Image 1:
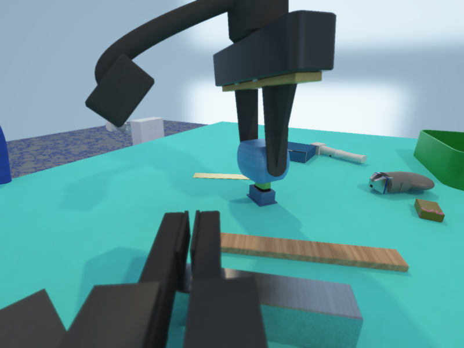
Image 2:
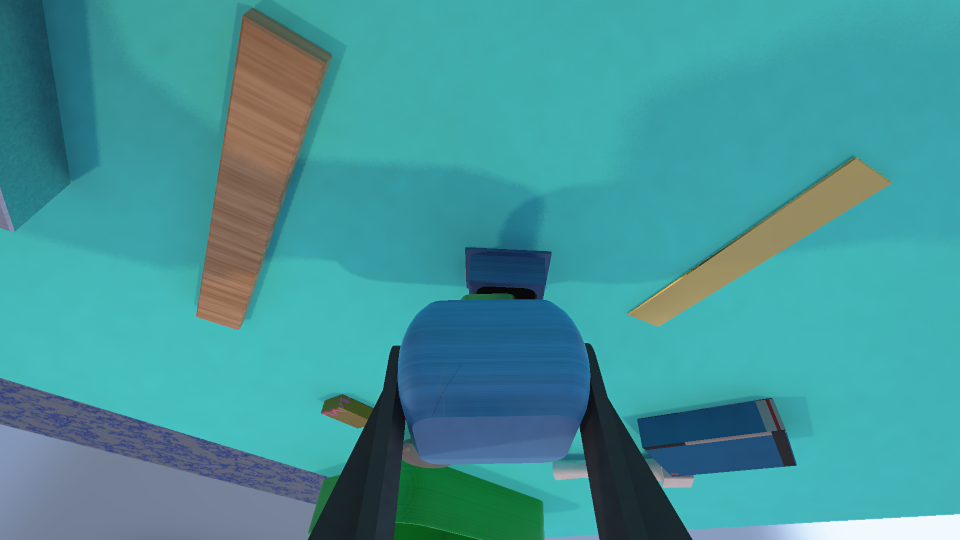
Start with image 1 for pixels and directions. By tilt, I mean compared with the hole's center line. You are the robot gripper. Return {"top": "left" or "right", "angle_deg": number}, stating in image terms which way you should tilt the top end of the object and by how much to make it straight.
{"top": "right", "angle_deg": 5}
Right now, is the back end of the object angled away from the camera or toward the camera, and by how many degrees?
Away from the camera, 3 degrees
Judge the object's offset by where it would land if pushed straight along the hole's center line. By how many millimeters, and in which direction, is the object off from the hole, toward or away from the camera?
6.1 mm toward the camera
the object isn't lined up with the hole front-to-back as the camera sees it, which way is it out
forward, toward the camera
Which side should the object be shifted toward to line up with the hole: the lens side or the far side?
the far side
